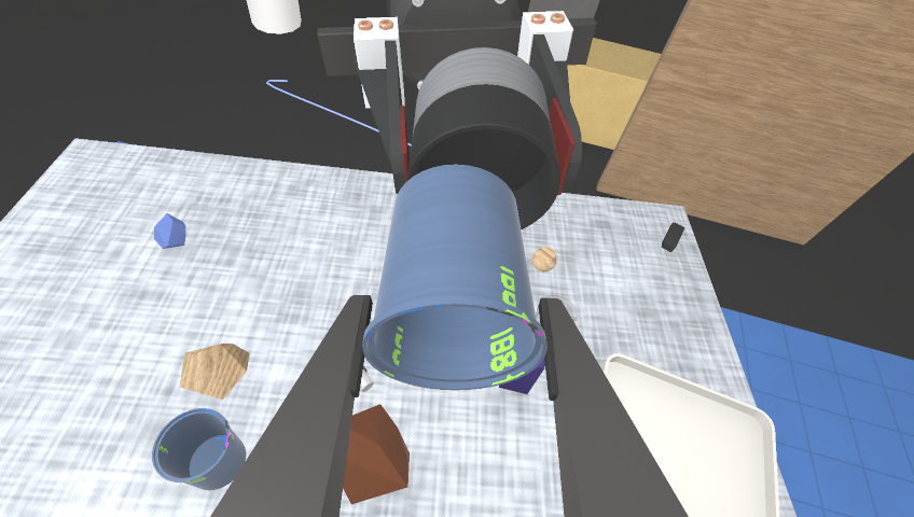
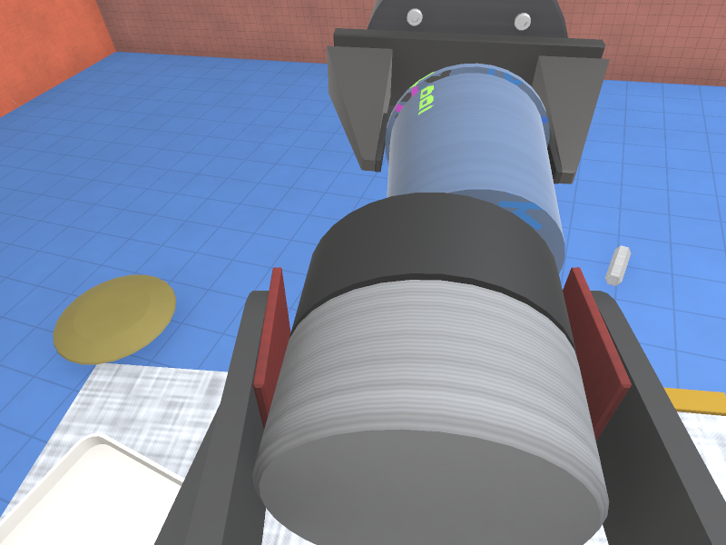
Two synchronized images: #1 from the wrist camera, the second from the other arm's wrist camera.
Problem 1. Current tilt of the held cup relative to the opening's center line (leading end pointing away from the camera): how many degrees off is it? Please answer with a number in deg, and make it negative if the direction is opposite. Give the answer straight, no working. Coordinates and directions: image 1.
+1
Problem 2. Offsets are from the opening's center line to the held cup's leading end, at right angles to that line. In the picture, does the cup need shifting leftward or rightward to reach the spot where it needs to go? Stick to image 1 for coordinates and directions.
It needs shifting rightward.
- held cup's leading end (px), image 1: (455, 213)
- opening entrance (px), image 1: (483, 189)
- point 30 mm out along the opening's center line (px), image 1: (485, 264)
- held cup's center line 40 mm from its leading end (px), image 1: (454, 327)
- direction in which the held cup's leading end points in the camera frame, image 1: [0.00, -0.79, 0.61]
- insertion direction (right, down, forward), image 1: [0.01, -0.80, 0.60]
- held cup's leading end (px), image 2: (471, 261)
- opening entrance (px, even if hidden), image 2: (429, 292)
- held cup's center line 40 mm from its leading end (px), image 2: (465, 157)
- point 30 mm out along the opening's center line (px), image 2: (432, 203)
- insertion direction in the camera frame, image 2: [-0.12, 0.69, -0.71]
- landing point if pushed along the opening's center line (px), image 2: (473, 297)
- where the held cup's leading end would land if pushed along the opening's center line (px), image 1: (456, 189)
